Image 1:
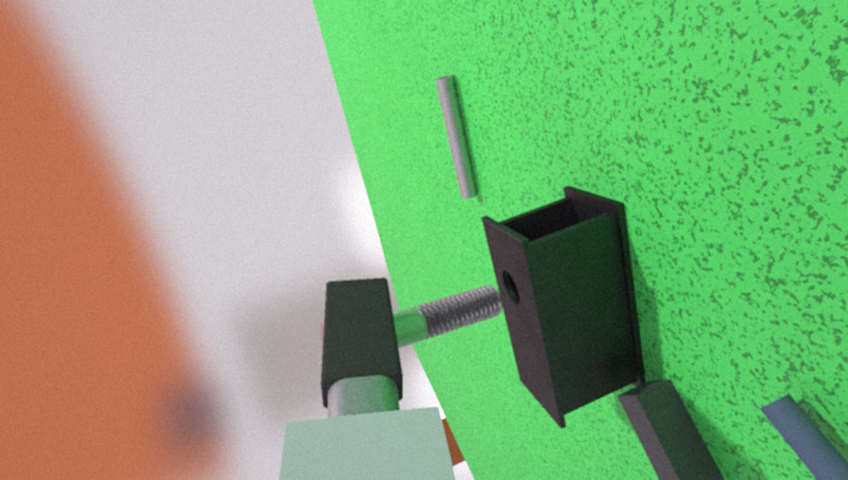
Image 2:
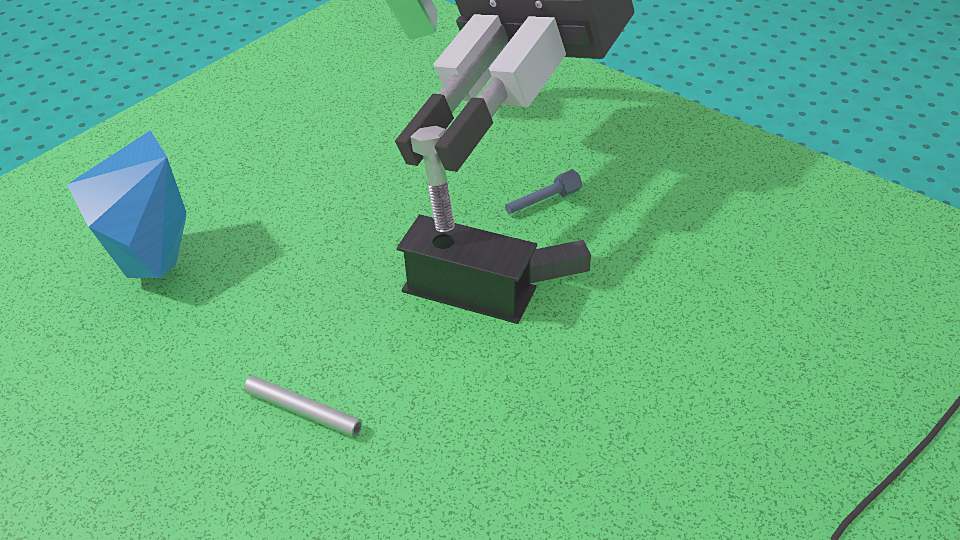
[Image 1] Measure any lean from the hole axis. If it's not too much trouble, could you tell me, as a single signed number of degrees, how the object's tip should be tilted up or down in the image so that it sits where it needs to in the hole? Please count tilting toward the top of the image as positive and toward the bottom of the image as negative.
+4°
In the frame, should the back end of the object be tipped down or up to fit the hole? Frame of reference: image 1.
down
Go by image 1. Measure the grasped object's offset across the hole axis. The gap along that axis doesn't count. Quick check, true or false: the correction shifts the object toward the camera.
False
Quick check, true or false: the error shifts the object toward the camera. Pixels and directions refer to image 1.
True
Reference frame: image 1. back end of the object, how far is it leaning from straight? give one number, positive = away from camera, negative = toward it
-16°
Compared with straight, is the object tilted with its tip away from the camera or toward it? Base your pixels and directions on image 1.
It's tilted with its tip away from the camera.
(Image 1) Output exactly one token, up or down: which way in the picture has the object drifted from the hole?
down
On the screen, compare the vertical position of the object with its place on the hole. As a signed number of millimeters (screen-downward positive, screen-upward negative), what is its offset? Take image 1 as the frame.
+1.9 mm
